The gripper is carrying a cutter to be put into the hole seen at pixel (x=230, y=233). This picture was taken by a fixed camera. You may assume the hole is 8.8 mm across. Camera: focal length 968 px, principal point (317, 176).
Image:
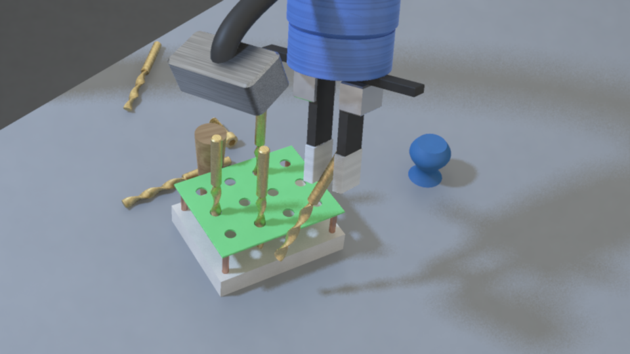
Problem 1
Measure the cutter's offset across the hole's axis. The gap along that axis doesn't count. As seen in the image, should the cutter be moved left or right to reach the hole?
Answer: Left
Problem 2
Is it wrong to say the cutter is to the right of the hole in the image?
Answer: No
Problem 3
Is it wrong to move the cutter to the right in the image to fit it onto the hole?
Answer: Yes
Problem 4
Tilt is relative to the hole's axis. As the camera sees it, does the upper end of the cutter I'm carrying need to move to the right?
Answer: No
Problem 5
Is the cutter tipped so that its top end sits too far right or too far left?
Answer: right
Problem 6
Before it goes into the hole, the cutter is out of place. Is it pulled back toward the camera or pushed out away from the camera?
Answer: Pulled back
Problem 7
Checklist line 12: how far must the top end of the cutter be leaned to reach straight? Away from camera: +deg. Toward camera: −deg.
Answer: -10°
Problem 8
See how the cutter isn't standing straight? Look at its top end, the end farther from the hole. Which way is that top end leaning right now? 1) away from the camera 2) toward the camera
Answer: 1
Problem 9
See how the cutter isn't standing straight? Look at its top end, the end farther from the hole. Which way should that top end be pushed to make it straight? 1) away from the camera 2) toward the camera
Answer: 2
